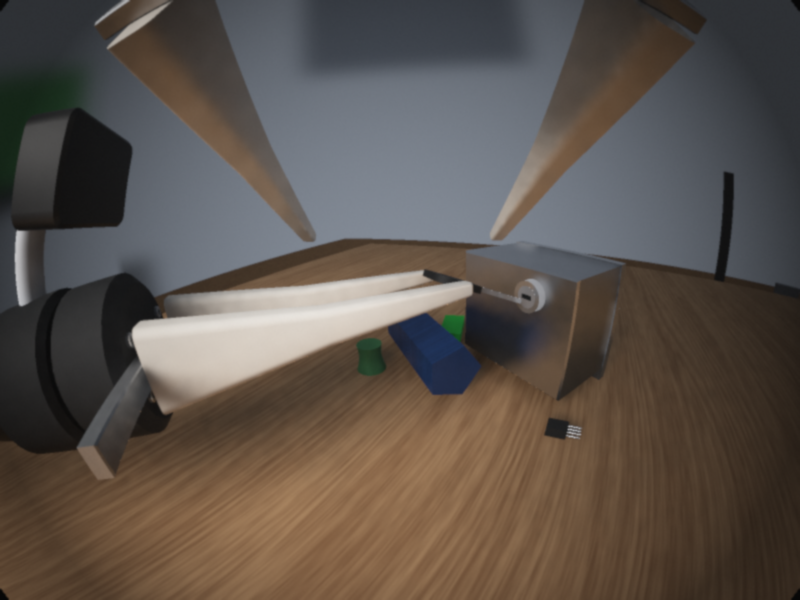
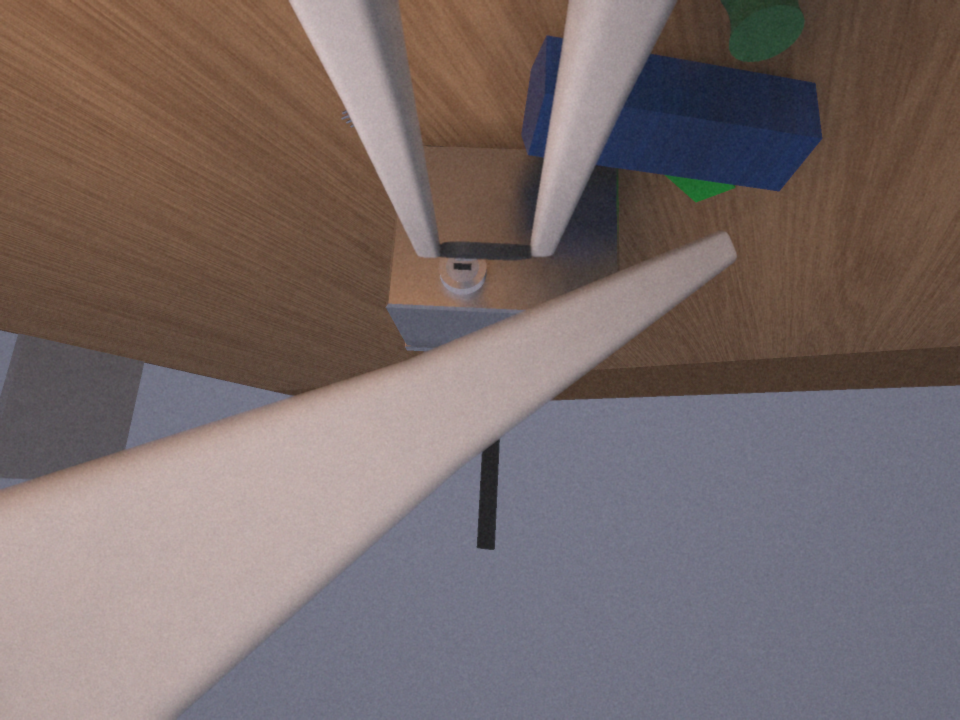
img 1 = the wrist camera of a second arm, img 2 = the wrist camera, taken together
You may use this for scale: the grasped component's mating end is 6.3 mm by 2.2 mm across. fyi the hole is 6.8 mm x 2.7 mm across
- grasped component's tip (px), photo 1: (520, 301)
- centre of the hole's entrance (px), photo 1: (526, 297)
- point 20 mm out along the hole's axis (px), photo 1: (500, 305)
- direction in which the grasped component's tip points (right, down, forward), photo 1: [0.92, 0.22, 0.31]
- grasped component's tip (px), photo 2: (460, 257)
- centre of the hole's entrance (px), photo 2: (462, 266)
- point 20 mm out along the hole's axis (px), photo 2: (459, 241)
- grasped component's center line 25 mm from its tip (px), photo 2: (472, 254)
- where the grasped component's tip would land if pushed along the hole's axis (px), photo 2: (461, 264)
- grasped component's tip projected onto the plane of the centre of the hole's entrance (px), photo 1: (526, 298)
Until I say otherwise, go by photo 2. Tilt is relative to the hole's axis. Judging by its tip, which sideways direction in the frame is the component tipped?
Left
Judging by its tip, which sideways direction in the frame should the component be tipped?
Right
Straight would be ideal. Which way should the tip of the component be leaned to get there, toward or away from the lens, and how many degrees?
Toward the lens, 24°
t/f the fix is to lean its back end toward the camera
false
